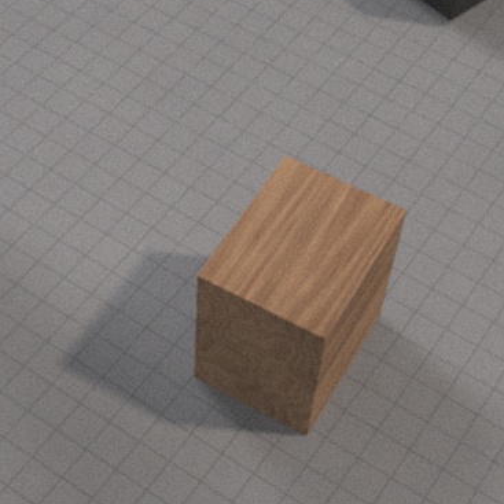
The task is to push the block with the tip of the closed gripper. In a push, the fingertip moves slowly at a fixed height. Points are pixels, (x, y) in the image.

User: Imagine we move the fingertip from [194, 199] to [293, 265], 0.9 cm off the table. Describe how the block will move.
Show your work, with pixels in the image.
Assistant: In the image, it goes mostly right.
The center of mass is at [296, 297]. Projected to the push's height, it's at [291, 327].
The push's line passes above the center of mass.
Pushing right, above the center of mass, turns it clockwise.
Answer: It slides, and turns clockwise by about 30° (seen from above).
